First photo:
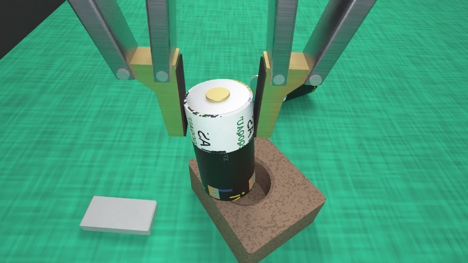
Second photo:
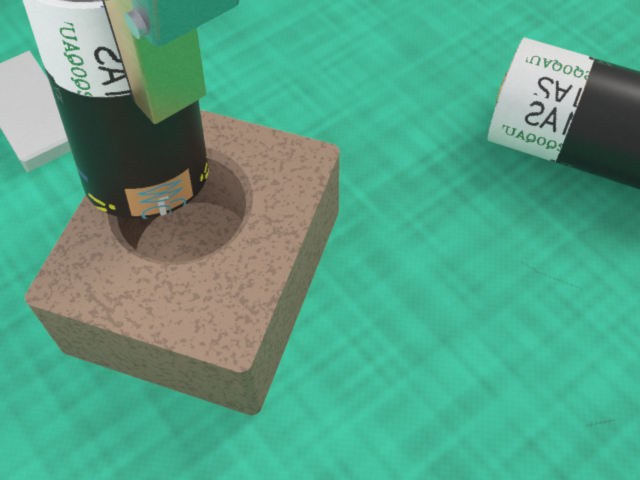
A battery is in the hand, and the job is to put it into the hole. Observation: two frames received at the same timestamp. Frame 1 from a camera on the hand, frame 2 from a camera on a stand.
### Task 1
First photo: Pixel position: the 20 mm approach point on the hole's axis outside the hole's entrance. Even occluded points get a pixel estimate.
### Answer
(247, 159)
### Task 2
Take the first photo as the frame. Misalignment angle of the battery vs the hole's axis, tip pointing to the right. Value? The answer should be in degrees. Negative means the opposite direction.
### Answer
7
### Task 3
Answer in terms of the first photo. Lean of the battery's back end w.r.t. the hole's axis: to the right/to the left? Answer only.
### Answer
left
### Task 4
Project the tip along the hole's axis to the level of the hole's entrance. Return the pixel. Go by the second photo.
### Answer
(149, 183)
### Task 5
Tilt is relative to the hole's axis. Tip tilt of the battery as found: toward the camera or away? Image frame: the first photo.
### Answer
As found, the tip is tilted 6° toward the camera.
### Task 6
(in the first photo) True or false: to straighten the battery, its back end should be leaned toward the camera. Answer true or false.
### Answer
true
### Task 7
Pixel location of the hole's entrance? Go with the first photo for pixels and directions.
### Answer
(244, 178)
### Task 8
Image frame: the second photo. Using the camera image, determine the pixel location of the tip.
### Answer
(146, 174)
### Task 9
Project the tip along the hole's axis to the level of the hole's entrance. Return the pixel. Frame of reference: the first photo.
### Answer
(228, 182)
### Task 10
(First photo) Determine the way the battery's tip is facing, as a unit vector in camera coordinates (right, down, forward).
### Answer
[0.07, 0.76, 0.65]
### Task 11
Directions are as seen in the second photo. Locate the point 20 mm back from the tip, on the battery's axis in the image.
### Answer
(132, 115)
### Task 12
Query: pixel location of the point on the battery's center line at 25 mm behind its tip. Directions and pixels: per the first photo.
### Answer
(224, 150)
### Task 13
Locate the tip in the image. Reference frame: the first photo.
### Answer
(228, 178)
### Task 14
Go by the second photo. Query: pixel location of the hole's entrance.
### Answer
(180, 202)
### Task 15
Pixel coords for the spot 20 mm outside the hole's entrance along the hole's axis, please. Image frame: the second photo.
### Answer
(166, 155)
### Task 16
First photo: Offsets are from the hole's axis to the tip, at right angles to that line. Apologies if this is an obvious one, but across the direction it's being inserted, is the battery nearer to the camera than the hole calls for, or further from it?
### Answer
nearer
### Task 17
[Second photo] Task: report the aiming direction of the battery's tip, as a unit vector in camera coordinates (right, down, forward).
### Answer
[0.00, 0.66, 0.76]
